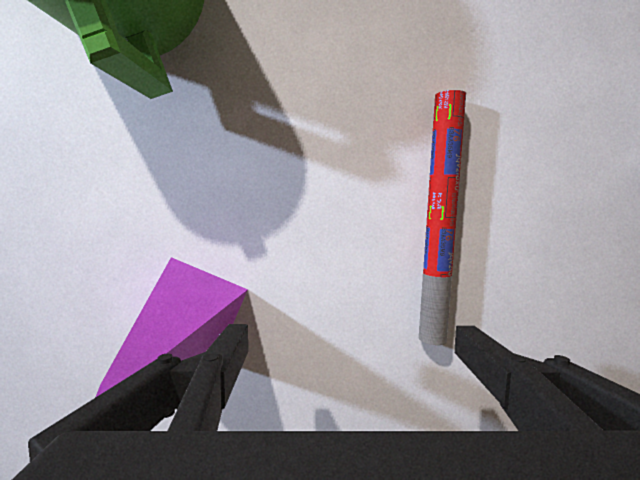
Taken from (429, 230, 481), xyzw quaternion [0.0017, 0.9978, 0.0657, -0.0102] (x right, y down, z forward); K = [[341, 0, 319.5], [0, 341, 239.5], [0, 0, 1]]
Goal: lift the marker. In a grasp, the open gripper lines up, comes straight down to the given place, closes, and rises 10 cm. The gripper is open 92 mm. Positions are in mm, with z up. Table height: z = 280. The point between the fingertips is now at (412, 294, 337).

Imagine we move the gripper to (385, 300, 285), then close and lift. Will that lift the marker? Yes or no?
Yes
